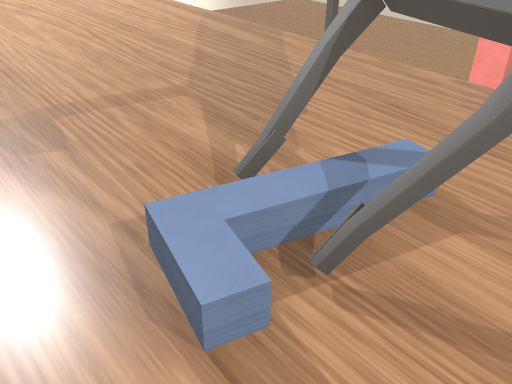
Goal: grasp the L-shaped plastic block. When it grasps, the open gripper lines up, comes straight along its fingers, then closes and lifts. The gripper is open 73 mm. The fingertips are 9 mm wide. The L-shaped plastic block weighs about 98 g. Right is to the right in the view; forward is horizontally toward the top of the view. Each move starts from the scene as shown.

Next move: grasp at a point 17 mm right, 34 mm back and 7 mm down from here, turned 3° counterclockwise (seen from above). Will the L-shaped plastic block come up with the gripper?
No.

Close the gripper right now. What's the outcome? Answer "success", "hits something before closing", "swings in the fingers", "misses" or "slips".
success

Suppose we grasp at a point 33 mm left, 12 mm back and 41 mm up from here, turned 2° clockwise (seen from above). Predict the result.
The fingers miss it, and close on air.

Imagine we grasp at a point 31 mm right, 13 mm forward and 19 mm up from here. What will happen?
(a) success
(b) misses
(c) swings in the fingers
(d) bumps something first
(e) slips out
b

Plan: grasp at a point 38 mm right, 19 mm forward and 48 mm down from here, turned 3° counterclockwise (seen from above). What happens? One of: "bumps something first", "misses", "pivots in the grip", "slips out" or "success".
bumps something first

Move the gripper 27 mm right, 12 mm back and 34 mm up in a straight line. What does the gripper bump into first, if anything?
Nothing

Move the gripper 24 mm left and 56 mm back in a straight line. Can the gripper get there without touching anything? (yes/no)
no

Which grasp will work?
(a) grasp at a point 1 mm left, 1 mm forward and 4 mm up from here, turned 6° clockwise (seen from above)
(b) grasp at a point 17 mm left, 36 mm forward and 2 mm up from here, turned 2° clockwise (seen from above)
(a)

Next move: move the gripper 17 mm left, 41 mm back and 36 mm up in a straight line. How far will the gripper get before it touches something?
All the way
